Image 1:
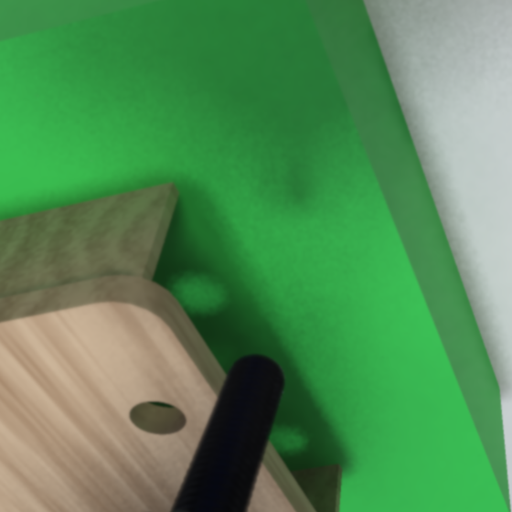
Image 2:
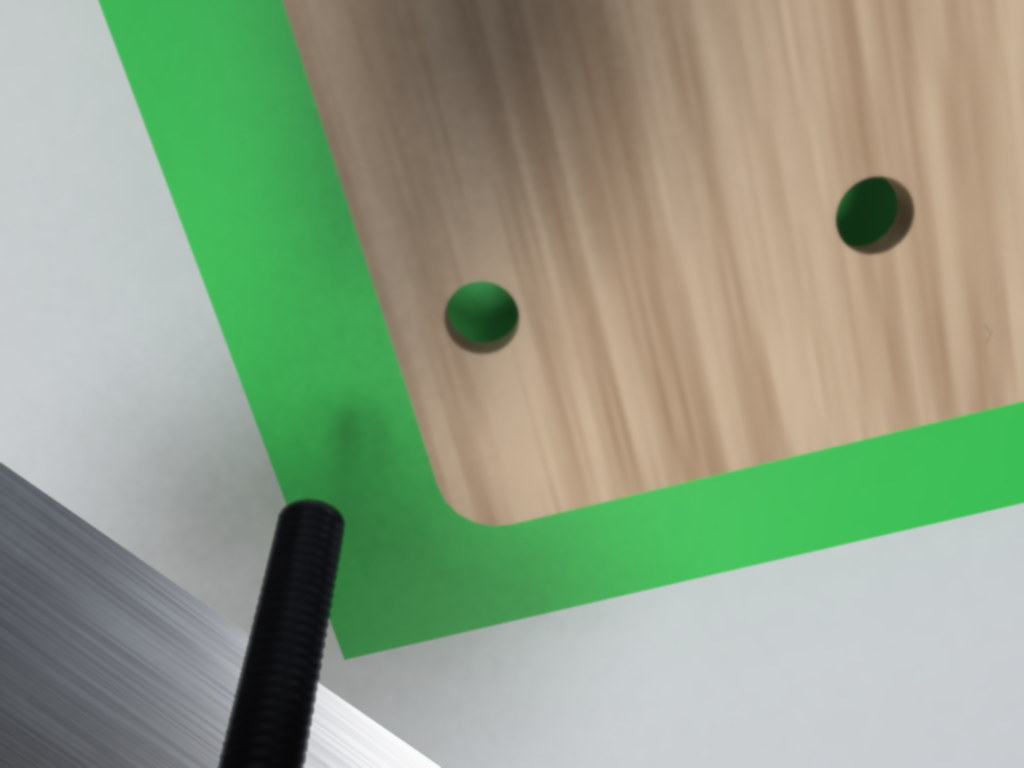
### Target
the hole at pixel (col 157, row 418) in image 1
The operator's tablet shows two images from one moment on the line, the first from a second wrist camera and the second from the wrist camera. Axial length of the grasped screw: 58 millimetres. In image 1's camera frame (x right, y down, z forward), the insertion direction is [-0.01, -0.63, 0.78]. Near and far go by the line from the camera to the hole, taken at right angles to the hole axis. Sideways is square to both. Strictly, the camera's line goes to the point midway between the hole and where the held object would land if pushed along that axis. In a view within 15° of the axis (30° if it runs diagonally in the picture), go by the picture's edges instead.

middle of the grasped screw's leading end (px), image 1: (257, 377)
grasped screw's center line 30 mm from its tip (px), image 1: (215, 495)
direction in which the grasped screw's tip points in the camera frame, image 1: [0.01, -0.31, 0.95]
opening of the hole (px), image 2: (481, 318)
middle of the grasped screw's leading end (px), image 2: (312, 520)
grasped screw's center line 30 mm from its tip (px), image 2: (275, 701)
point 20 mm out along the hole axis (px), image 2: (475, 355)
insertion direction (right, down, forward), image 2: [0.01, -0.30, 0.95]
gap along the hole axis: 1.17 cm
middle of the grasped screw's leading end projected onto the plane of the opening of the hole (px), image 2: (327, 488)
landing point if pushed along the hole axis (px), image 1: (266, 325)
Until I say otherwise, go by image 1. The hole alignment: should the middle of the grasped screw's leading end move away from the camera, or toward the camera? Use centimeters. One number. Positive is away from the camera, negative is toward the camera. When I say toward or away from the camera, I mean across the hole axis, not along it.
3.36
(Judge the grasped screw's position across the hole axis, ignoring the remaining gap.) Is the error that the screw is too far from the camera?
No
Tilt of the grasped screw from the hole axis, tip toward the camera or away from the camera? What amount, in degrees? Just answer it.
away, 20°
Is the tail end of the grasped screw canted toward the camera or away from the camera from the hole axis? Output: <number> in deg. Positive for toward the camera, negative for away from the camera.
20
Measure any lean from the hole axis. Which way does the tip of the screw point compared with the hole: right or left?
Right
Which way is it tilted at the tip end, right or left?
right
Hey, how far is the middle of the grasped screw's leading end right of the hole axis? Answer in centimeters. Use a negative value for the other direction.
1.60
